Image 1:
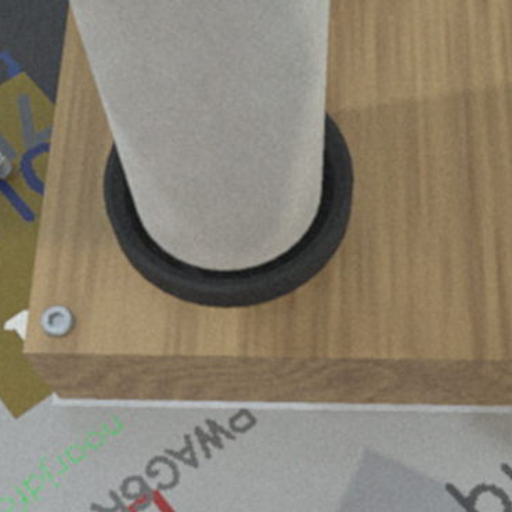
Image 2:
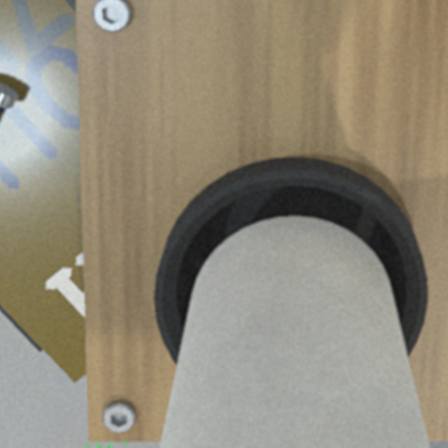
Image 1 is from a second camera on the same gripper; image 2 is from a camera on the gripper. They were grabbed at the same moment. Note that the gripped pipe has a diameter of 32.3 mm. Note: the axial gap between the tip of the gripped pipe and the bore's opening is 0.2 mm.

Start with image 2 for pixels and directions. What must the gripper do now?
It's lined up and straight, so slide it straight in.
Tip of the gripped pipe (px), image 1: (228, 185)
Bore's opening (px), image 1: (228, 177)
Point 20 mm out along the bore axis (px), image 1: (218, 110)
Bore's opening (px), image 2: (292, 299)
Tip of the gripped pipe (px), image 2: (292, 310)
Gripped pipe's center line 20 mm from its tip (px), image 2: (293, 377)
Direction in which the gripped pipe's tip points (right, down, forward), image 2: [-0.09, -0.26, 0.96]
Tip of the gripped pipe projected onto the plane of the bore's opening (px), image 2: (292, 309)
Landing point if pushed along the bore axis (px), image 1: (228, 186)

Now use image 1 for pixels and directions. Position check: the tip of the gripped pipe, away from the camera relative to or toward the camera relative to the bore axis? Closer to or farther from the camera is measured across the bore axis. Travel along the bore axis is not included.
Toward

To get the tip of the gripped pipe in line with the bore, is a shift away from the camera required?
Yes
